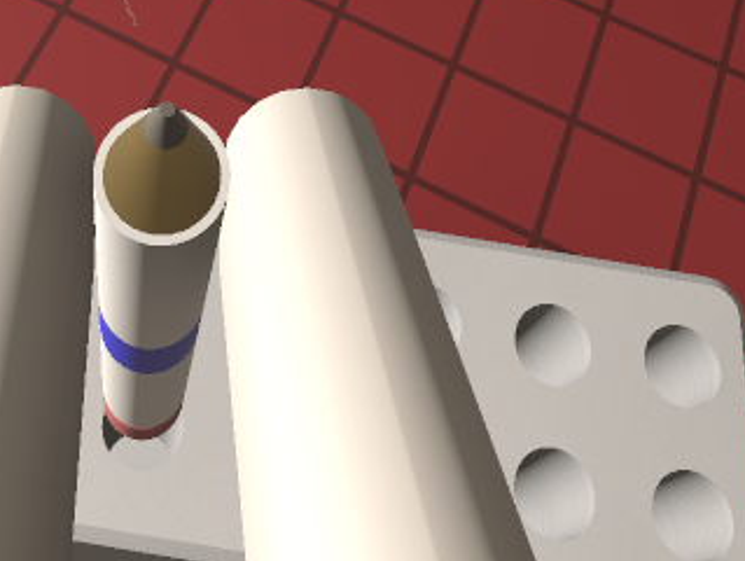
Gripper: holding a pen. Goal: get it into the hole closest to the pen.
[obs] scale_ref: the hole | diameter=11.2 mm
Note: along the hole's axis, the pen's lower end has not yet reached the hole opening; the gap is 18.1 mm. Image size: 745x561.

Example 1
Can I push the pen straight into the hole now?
Yes. It's lined up and straight, so push it straight in.
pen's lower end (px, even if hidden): (143, 396)
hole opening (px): (142, 424)
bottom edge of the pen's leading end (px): (141, 432)
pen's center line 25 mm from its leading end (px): (147, 353)
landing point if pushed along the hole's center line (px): (141, 422)
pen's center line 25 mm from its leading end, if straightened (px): (146, 352)
